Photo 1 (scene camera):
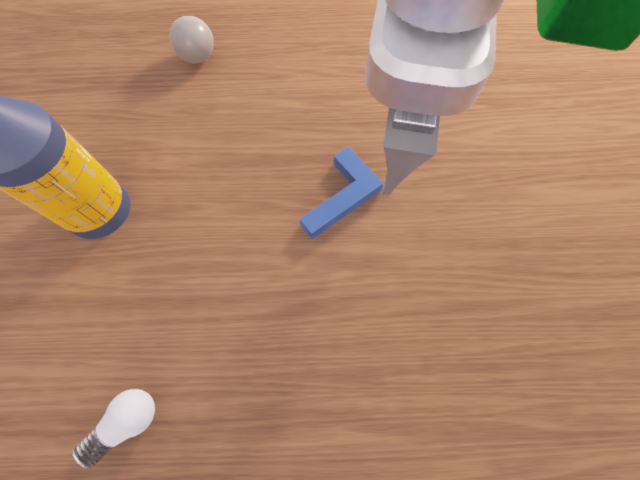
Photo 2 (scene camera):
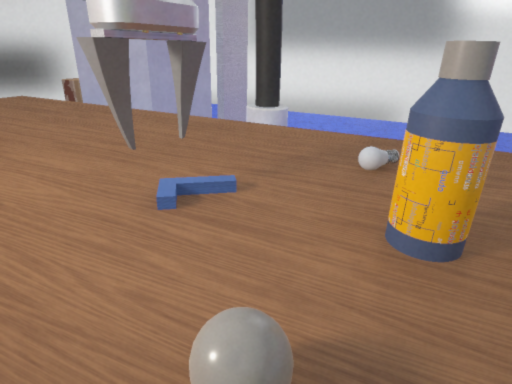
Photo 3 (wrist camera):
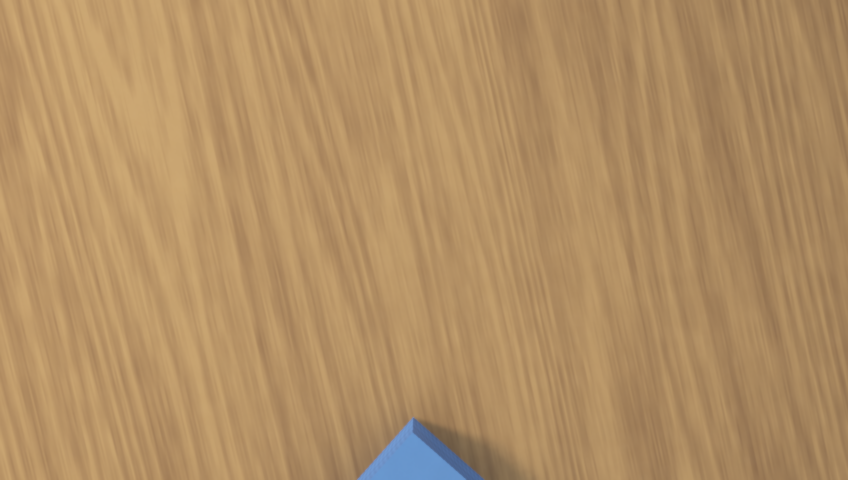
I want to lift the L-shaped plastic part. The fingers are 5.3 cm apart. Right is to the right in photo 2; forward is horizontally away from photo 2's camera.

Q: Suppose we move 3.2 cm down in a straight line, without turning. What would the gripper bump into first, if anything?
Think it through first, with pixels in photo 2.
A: Path of the gripper's tip: [159, 143] to [162, 175]
Height above the table: 4.7 cm to 1.5 cm
Nothing is in the way.
Answer: Nothing
